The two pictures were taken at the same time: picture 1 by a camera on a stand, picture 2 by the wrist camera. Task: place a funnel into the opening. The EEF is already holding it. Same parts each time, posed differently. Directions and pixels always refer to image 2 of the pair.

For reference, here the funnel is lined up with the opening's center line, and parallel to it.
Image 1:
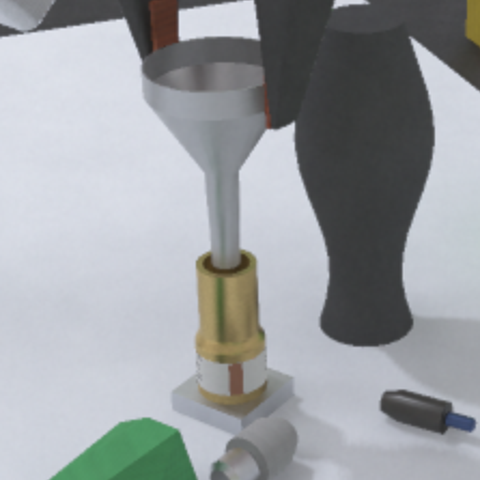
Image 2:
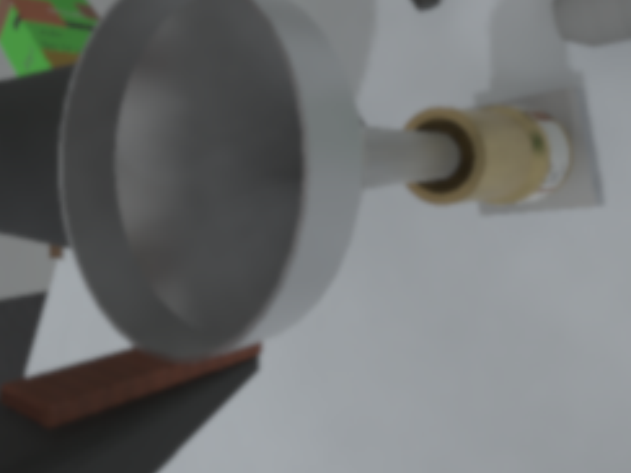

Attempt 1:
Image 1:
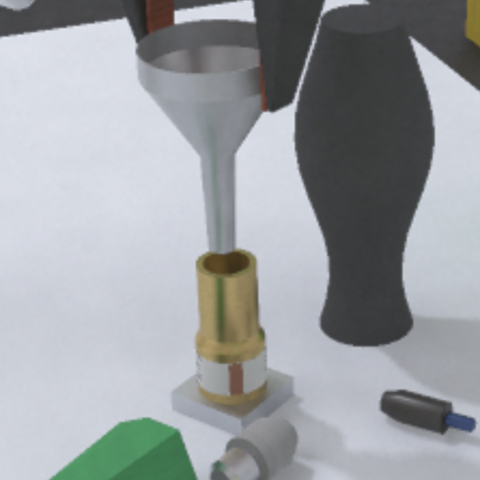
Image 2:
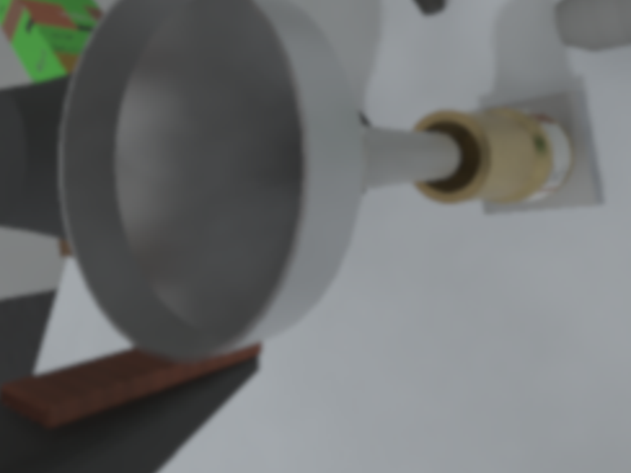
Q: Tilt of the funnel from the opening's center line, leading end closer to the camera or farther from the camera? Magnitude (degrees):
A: 0°
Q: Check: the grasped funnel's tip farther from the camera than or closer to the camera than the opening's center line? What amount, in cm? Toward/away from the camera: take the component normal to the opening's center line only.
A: Closer, 0.19 cm

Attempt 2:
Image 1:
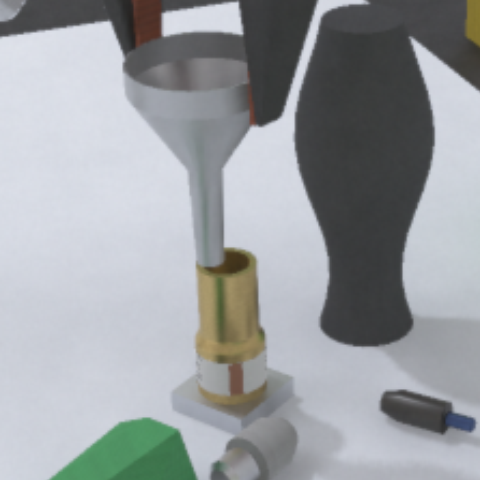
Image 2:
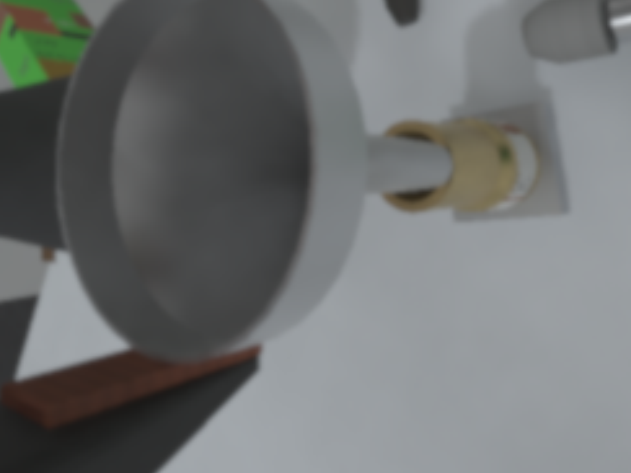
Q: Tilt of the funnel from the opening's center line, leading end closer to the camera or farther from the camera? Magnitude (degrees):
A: Farther, 1°
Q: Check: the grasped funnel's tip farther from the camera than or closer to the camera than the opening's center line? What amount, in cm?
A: Closer, 0.81 cm

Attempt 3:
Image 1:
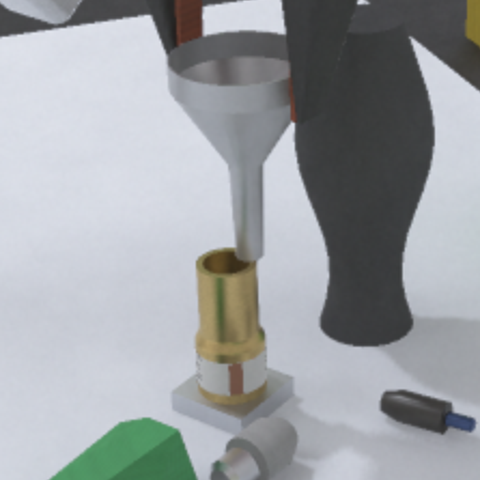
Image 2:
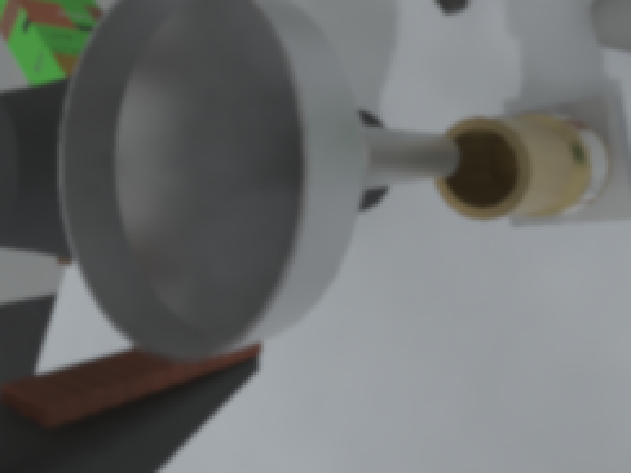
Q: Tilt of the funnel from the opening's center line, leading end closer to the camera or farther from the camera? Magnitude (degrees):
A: 0°
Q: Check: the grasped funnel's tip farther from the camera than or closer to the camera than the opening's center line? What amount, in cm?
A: Farther, 0.94 cm

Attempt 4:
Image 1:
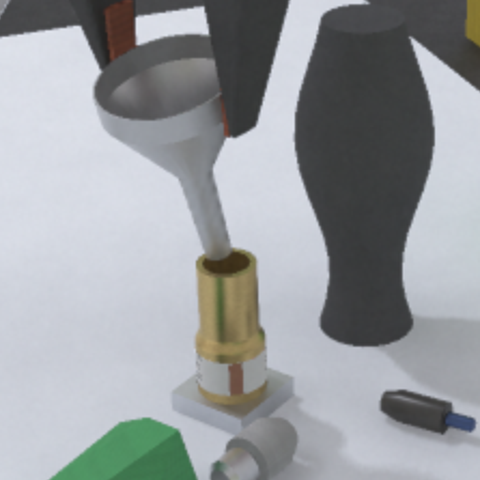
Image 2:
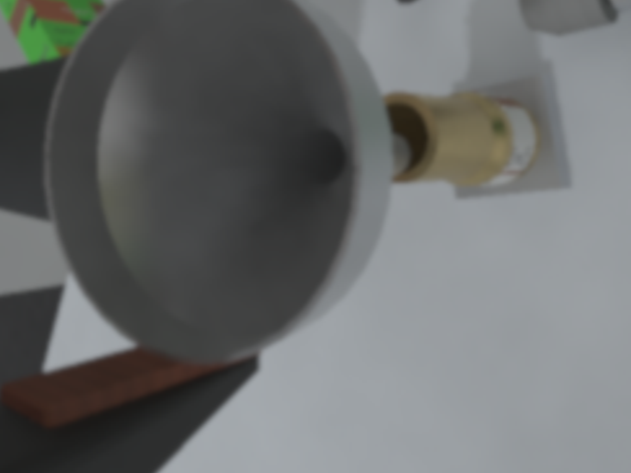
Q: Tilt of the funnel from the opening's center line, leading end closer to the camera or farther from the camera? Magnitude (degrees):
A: Farther, 14°
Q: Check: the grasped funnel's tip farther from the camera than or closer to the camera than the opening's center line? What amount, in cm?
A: Farther, 0.02 cm

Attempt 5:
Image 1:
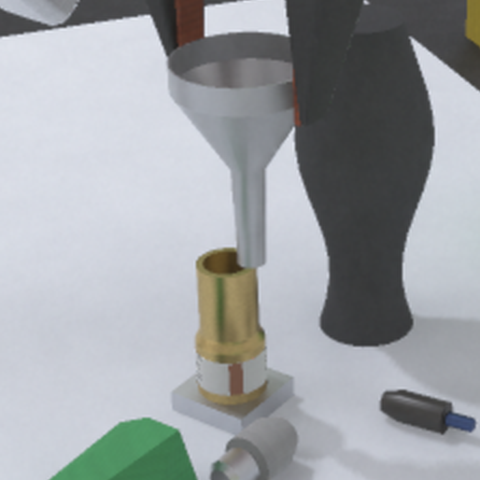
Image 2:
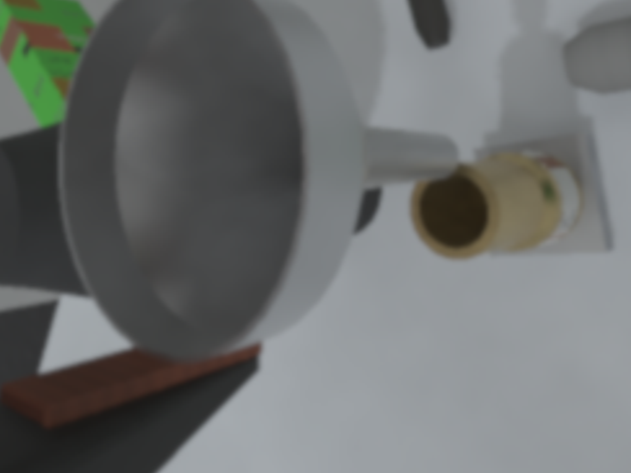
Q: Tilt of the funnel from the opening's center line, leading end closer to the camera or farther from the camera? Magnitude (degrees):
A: 0°
